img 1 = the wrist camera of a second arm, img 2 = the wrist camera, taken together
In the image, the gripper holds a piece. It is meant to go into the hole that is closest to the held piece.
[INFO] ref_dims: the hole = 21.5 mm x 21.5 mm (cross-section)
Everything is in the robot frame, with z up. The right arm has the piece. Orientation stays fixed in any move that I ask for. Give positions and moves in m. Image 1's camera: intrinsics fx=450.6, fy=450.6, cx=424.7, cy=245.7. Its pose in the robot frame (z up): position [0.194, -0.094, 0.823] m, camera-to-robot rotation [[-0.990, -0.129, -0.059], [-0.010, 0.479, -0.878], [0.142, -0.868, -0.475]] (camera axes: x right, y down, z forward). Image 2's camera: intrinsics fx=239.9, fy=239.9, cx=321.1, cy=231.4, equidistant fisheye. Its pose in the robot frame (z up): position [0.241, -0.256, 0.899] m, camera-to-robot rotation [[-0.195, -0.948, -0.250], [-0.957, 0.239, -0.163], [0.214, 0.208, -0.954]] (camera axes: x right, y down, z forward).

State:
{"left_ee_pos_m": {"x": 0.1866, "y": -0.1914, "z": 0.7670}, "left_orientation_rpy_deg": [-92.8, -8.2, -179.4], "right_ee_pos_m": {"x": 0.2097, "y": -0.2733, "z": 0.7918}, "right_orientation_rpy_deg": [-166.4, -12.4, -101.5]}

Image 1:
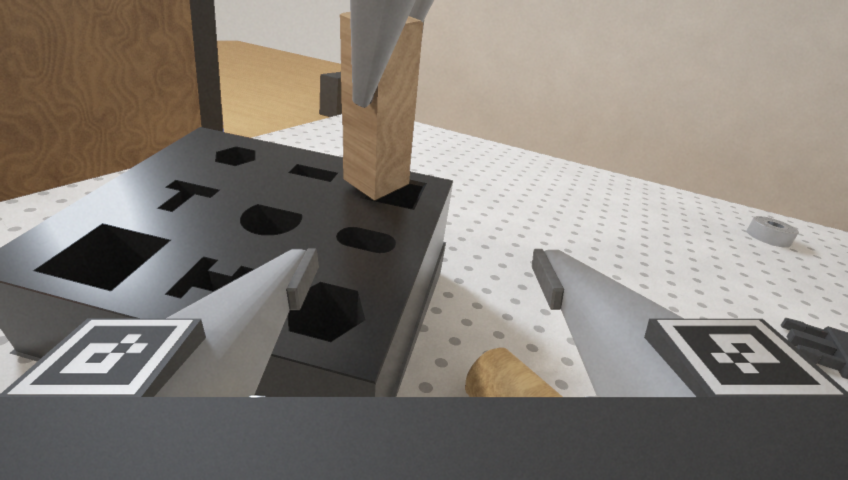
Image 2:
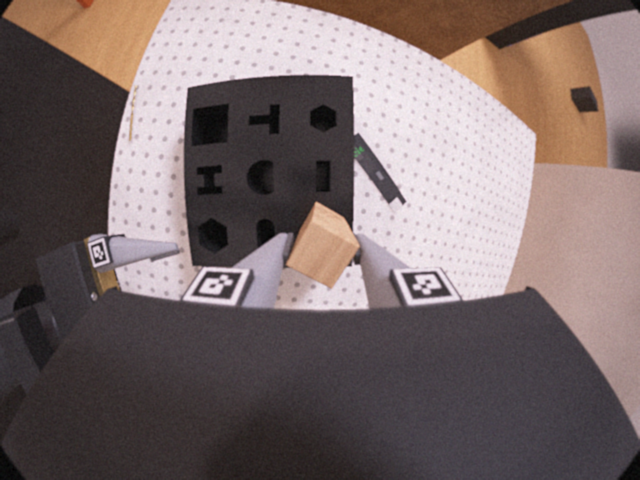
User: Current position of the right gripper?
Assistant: {"x": 0.2097, "y": -0.2733, "z": 0.7918}
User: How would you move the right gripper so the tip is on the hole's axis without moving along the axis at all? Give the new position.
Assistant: {"x": 0.2013, "y": -0.2725, "z": 0.7920}
